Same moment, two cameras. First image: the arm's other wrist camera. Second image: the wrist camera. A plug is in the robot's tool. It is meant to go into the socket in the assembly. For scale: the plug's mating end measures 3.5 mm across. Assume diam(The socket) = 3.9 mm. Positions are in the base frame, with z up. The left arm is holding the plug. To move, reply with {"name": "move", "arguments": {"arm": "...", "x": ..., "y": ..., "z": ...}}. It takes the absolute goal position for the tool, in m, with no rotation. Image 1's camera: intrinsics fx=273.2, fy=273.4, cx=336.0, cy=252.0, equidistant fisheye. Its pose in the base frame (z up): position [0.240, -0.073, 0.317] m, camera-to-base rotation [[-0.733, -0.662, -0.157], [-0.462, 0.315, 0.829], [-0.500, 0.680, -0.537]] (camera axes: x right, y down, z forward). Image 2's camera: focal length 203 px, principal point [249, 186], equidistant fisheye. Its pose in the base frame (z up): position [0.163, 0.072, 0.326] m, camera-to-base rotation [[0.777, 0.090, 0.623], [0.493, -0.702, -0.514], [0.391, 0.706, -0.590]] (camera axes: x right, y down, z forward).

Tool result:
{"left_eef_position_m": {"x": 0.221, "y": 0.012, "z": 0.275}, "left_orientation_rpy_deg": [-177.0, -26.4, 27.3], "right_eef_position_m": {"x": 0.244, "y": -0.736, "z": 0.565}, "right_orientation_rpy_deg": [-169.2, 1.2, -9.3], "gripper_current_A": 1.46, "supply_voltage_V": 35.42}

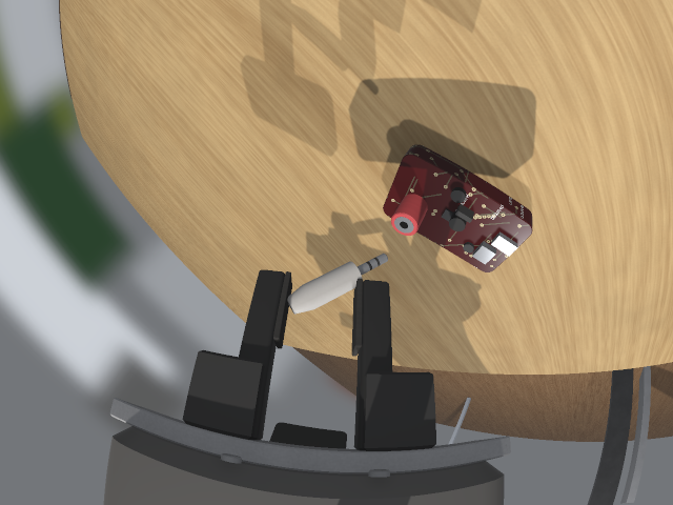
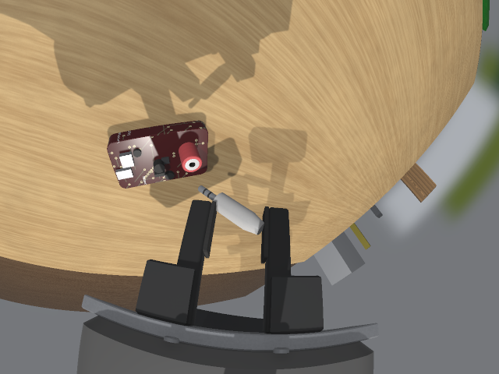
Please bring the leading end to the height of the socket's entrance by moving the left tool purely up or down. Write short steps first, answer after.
Now at {"x": 0.221, "y": 0.012, "z": 0.275}
Move by {"x": 0.000, "y": 0.000, "z": -0.019}
x: 0.221 + 0.000 = 0.221
y: 0.012 + 0.000 = 0.012
z: 0.275 - 0.019 = 0.256
Answer: {"name": "move", "arguments": {"arm": "left", "x": 0.221, "y": 0.012, "z": 0.256}}
